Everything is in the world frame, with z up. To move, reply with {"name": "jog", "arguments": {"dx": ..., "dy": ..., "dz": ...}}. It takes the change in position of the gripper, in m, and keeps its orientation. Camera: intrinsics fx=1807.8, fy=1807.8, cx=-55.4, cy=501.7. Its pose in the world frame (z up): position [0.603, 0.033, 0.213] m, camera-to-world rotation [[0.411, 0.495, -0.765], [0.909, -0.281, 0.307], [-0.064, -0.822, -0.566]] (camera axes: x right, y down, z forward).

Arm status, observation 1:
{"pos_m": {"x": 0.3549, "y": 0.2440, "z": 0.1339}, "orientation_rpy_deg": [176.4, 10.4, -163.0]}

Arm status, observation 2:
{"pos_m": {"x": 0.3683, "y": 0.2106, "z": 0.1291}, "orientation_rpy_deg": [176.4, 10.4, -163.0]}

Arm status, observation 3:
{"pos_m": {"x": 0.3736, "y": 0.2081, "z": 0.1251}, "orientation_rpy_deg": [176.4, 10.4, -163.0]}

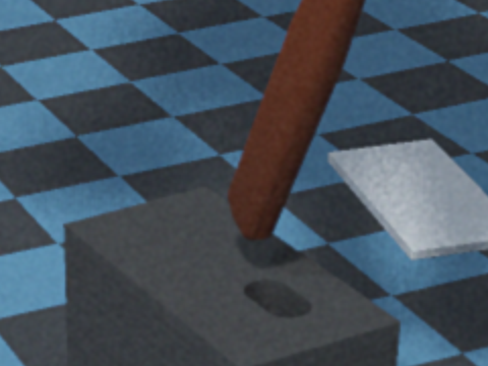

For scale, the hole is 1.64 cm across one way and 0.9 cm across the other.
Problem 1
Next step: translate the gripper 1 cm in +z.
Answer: {"name": "jog", "arguments": {"dx": 0.0000, "dy": 0.0000, "dz": 0.0100}}
